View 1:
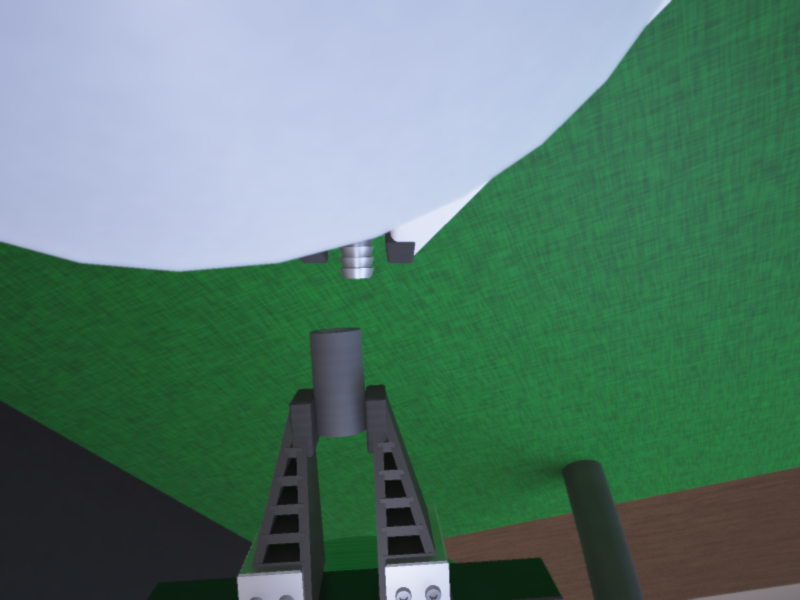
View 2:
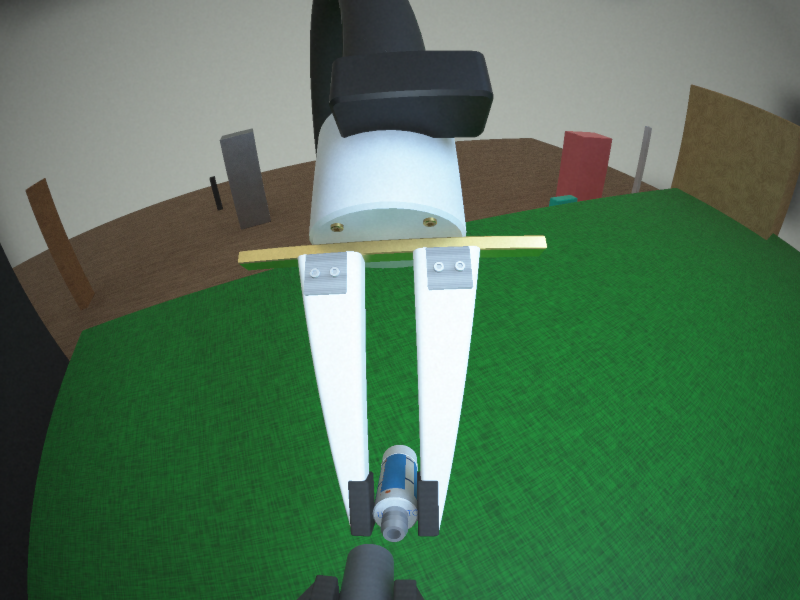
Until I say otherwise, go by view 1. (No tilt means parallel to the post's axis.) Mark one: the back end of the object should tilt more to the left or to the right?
left
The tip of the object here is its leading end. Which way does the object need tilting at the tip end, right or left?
Right
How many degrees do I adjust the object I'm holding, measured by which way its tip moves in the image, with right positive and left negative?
3°
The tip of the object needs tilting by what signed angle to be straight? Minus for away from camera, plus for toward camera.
+5°
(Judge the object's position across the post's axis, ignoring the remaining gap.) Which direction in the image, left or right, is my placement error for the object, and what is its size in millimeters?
Left, 7 mm
